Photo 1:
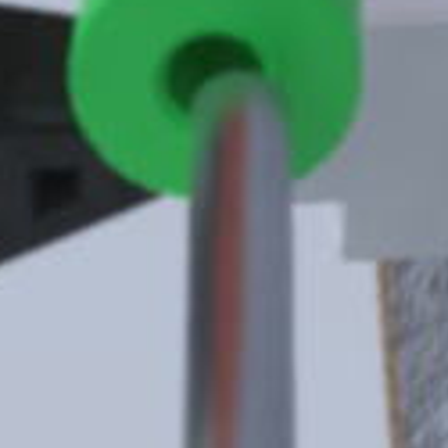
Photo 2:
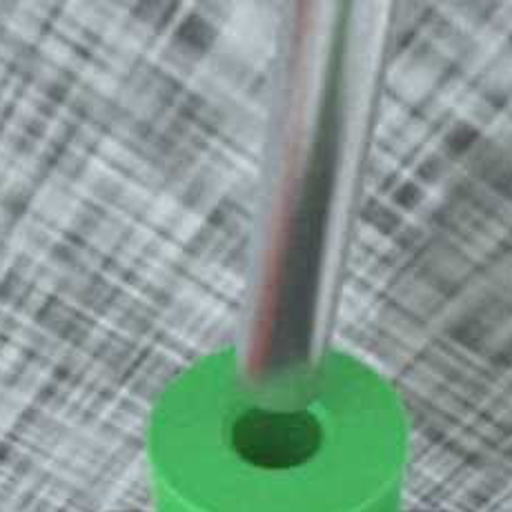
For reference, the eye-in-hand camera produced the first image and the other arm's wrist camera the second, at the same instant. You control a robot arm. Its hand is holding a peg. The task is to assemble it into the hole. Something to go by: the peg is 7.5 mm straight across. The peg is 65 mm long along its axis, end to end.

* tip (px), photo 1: (241, 111)
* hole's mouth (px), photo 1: (214, 84)
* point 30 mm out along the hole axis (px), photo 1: (192, 336)
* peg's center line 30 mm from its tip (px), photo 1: (238, 412)
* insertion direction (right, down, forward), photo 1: [0.09, -0.73, 0.67]
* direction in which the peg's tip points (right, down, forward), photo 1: [0.05, -0.81, 0.58]
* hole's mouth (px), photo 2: (276, 428)
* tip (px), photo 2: (277, 380)
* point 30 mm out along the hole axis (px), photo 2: (276, 107)
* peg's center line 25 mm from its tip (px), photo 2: (324, 104)
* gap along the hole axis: 3.4 mm
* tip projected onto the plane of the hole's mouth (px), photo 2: (277, 409)
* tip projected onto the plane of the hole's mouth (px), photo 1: (243, 86)

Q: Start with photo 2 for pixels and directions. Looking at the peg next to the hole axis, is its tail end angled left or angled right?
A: right

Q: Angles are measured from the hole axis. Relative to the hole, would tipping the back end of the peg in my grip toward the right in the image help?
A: No

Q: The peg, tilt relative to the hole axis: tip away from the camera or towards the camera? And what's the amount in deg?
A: towards, 2.0 deg

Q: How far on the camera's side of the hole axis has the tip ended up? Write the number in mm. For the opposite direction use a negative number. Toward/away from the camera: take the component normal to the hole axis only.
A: -2.2
